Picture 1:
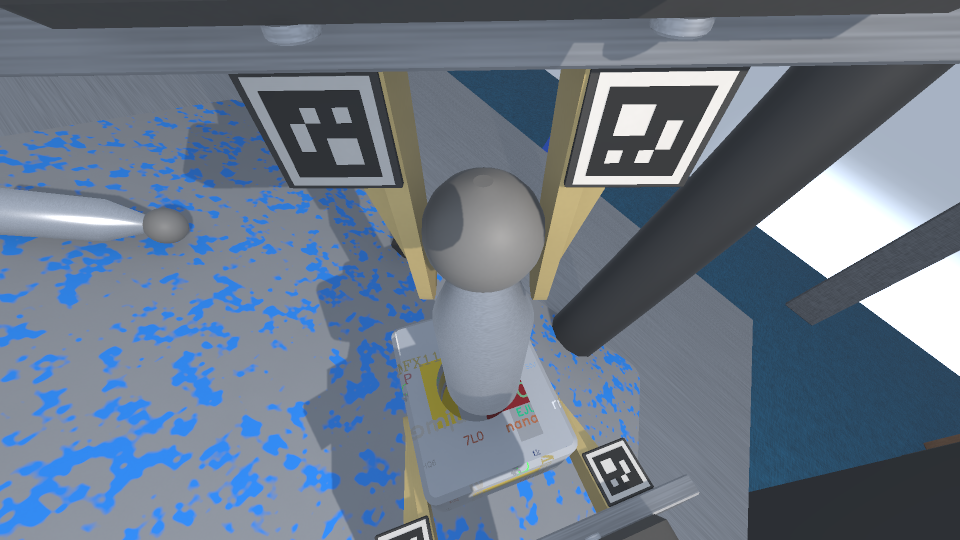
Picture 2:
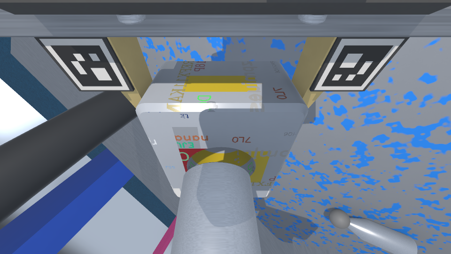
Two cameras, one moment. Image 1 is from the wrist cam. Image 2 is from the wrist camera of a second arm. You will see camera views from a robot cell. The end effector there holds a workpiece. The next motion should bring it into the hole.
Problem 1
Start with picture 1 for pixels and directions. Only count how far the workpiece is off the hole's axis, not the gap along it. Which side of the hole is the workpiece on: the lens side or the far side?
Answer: the lens side
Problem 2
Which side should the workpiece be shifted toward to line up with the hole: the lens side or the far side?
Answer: the far side
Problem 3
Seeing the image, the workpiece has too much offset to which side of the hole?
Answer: The right
